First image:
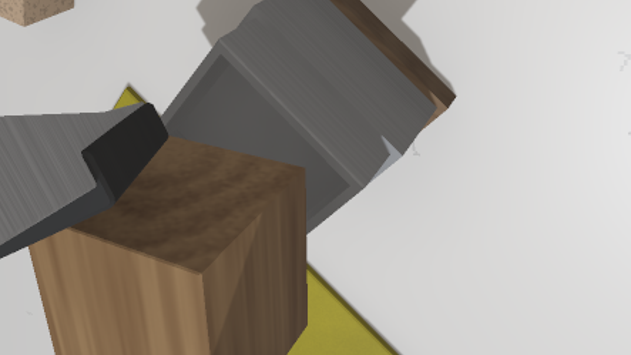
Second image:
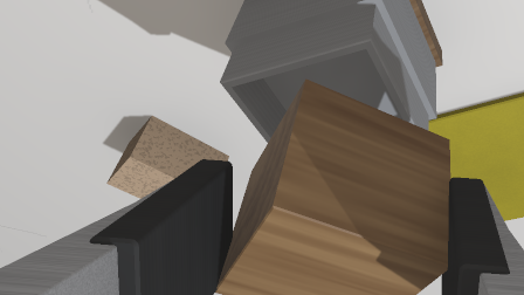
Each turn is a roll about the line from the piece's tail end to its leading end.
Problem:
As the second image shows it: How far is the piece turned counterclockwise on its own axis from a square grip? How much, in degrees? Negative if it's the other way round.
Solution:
-28

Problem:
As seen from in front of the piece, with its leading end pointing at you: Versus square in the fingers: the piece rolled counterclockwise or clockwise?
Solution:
Counterclockwise

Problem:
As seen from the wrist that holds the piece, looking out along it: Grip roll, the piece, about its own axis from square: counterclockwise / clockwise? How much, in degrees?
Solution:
Clockwise, 28 degrees

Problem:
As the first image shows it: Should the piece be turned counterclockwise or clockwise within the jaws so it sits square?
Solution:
Counterclockwise
